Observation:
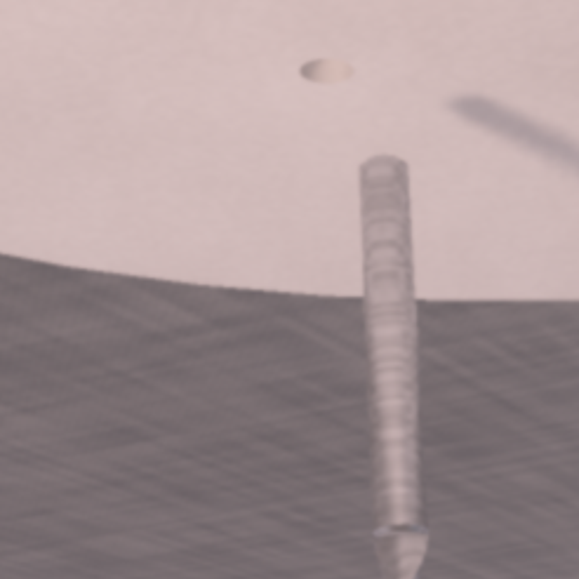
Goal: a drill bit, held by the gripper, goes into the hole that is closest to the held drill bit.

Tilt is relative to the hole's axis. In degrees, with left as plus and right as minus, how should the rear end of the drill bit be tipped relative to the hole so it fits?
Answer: +1.6°
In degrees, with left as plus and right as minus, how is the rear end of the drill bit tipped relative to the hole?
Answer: -1.6°
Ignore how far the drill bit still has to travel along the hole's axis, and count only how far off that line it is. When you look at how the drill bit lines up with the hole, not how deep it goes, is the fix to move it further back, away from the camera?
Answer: Yes
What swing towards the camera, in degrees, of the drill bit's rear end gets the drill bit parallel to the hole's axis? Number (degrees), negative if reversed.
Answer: -1.3
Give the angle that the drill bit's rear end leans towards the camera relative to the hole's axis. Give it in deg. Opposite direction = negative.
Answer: 1.3
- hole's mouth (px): (327, 71)
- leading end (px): (383, 163)
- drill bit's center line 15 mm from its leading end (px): (394, 401)
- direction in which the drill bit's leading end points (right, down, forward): [-0.05, -0.86, 0.51]
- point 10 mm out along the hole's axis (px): (326, 217)
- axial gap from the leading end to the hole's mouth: 7.2 mm
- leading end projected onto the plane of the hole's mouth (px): (381, 58)
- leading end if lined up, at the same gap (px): (326, 175)
